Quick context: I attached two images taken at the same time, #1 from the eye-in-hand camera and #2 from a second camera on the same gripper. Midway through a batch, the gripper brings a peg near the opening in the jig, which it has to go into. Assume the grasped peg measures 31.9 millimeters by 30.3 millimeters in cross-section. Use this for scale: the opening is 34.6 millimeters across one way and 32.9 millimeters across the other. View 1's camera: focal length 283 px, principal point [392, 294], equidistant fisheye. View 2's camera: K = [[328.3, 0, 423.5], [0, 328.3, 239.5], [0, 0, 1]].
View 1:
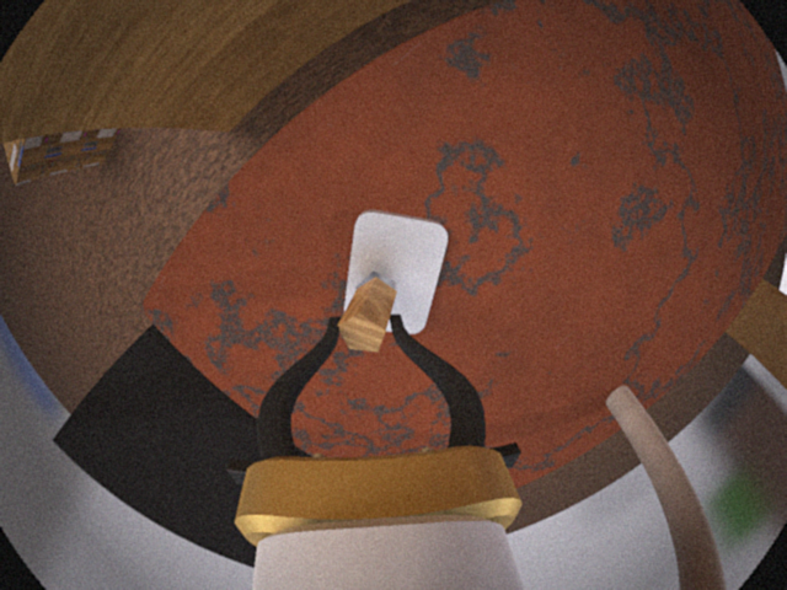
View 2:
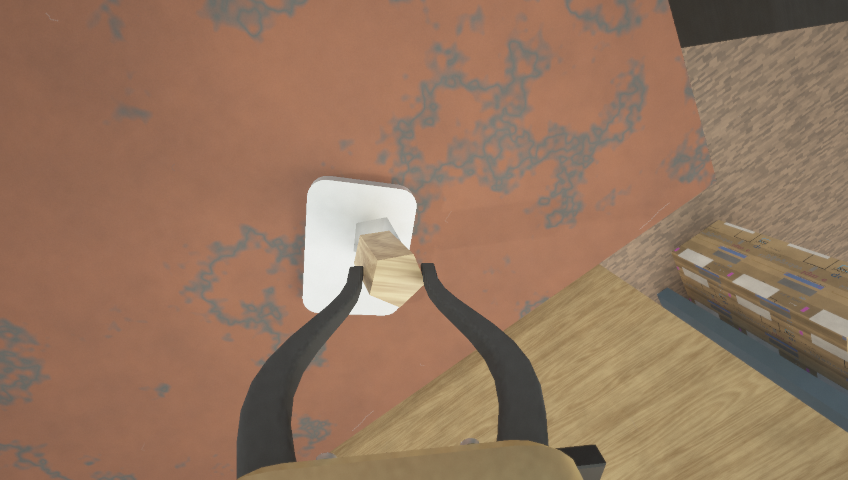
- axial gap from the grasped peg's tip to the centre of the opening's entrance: 14.8 mm

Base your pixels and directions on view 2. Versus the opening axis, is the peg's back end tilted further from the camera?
no
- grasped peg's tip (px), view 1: [377, 295]
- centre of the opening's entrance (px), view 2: [375, 239]
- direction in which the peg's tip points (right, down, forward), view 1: [0.16, -0.51, 0.84]
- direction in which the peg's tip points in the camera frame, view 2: [-0.36, -0.29, 0.89]
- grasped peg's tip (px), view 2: [376, 251]
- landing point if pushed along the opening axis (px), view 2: [375, 243]
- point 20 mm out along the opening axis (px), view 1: [376, 302]
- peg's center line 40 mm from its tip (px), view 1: [364, 327]

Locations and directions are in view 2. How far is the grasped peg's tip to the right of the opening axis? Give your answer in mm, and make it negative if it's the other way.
-0.6
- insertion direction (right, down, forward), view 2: [-0.18, -0.38, 0.91]
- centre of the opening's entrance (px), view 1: [376, 291]

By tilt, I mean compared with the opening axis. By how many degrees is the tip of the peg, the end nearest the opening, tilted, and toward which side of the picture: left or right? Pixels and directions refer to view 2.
11° to the left
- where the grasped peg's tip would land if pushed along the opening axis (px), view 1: [377, 287]

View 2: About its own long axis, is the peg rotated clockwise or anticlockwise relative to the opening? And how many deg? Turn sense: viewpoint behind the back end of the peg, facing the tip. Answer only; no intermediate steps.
clockwise, 7°

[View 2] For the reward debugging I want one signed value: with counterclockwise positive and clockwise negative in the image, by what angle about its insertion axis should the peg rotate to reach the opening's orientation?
7°

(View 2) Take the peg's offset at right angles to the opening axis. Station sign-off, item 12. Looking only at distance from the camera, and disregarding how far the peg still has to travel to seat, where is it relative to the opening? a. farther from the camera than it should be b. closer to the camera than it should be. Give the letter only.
a

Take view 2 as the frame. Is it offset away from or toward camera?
Away
